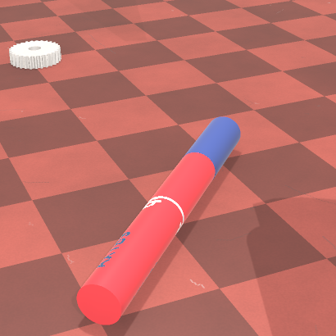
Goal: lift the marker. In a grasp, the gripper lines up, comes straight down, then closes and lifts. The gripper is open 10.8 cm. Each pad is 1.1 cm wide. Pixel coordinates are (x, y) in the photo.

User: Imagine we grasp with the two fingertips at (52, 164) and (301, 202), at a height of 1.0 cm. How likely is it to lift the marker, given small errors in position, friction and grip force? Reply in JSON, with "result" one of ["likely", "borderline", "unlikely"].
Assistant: {"result": "borderline"}
